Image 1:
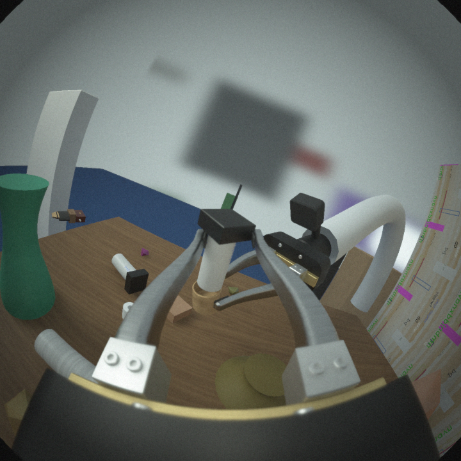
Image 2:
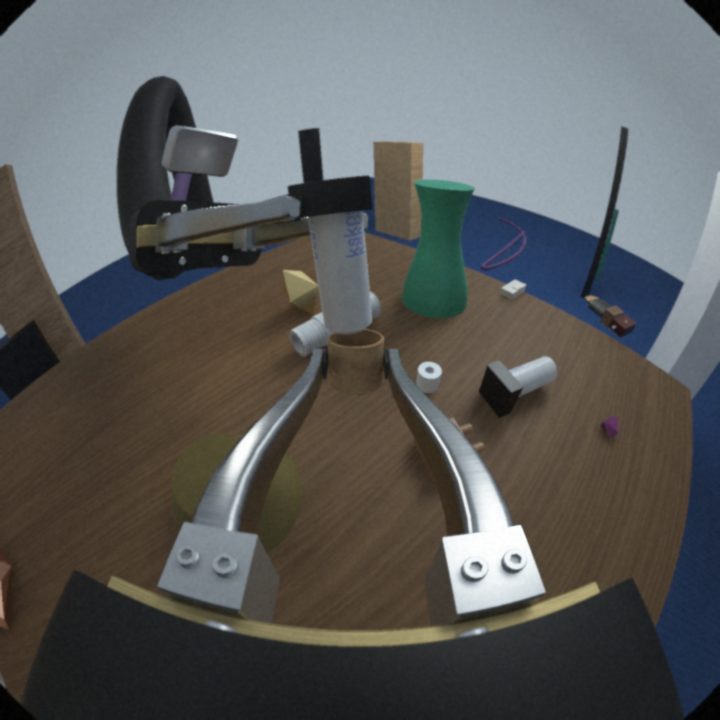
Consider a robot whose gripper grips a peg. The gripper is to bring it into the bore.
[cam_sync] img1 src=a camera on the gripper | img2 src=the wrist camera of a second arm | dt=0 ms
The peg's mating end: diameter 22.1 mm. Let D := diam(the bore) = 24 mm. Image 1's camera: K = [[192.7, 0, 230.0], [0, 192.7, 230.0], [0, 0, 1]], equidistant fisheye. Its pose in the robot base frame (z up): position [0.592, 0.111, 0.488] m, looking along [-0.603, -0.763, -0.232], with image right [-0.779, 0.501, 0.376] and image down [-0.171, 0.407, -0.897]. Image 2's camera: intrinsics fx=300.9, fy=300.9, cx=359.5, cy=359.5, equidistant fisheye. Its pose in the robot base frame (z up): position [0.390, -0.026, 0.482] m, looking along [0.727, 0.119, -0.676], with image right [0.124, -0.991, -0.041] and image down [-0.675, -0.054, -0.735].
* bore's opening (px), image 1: x=207, y=287
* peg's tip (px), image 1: x=209, y=284
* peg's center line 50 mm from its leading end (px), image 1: x=223, y=235
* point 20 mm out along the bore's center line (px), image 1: x=208, y=269
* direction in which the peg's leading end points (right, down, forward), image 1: [-0.26, 0.88, 0.40]
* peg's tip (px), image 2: x=348, y=325
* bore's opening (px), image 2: x=355, y=337
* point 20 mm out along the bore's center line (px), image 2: x=355, y=295
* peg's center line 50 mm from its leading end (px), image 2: x=335, y=216
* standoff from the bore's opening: 0.0056 m
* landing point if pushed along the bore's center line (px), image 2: x=348, y=337
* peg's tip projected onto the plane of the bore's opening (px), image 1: x=209, y=289
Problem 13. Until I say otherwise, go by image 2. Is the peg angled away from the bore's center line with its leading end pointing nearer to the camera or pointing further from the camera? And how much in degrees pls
further, 7°
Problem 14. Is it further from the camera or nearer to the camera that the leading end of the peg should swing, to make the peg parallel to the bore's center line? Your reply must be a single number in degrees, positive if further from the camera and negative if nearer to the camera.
-7
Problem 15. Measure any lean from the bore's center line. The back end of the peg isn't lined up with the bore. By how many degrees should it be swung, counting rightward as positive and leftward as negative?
+6°
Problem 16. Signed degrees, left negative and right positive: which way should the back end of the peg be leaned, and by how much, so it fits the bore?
+6°
